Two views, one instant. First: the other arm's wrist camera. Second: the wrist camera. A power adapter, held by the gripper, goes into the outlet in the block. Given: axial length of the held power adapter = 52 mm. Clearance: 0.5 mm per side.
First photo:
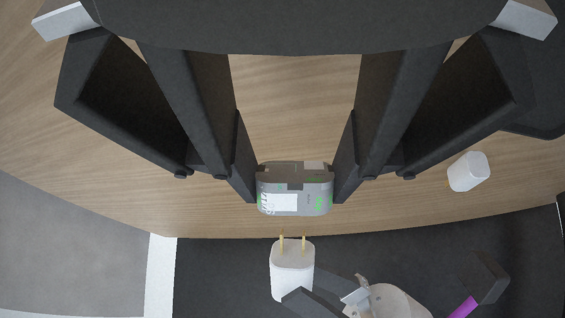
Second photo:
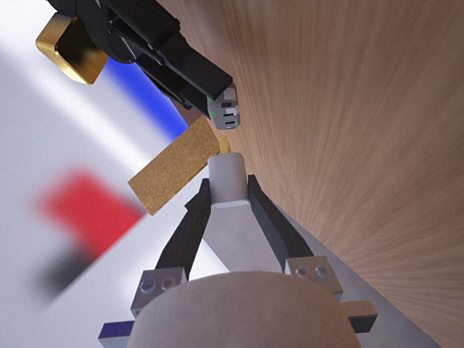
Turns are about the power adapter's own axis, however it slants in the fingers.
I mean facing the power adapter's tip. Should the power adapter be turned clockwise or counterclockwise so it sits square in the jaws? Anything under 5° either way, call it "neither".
counterclockwise

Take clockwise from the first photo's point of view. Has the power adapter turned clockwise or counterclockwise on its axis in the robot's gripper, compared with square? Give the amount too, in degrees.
10° clockwise
